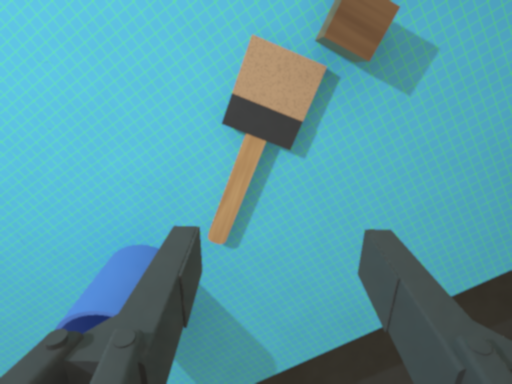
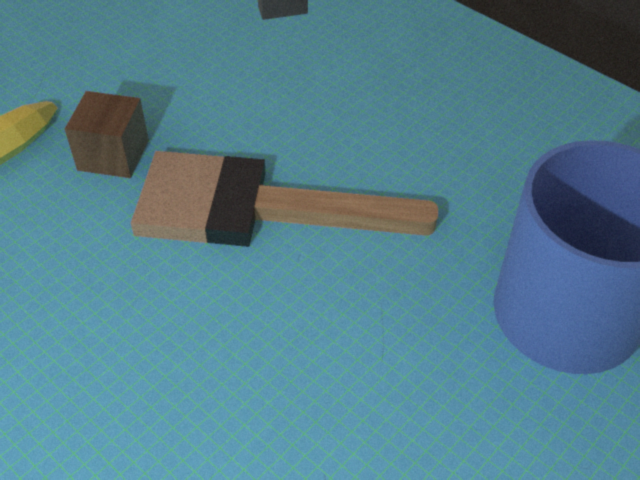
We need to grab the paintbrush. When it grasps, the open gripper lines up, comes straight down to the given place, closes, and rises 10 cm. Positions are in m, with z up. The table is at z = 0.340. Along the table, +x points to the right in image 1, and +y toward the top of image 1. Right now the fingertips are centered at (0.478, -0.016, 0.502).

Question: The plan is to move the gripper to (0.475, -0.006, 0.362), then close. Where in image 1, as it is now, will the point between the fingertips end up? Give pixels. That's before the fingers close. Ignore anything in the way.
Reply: (266, 146)

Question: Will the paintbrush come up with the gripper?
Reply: No

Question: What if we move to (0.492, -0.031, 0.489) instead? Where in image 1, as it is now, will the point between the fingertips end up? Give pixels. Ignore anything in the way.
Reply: (307, 264)

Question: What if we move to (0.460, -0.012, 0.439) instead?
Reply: (243, 187)
